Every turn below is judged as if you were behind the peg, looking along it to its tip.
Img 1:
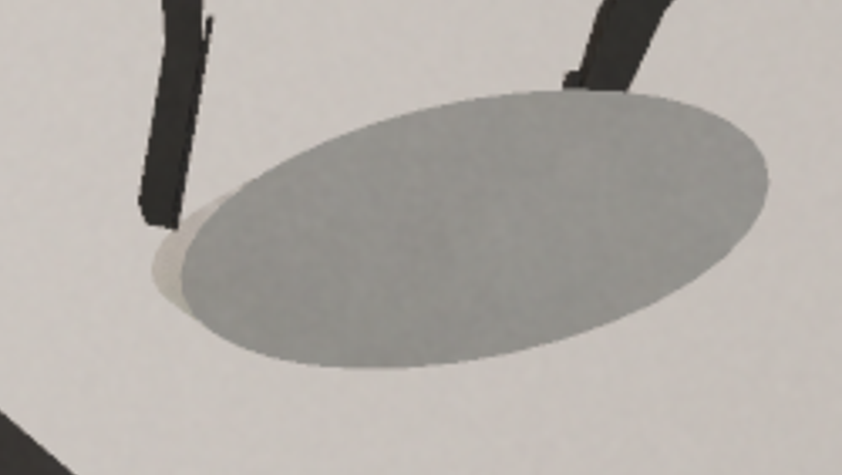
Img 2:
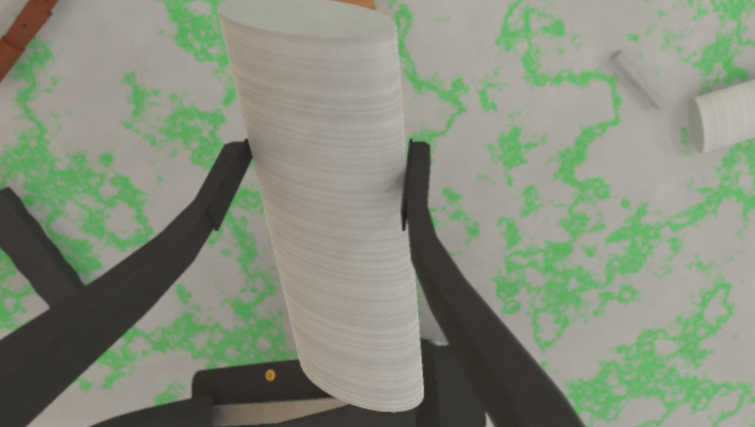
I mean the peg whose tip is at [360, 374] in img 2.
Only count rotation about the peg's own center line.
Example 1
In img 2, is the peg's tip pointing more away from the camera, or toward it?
away
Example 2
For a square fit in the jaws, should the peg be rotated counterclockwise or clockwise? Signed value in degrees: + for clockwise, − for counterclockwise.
-26
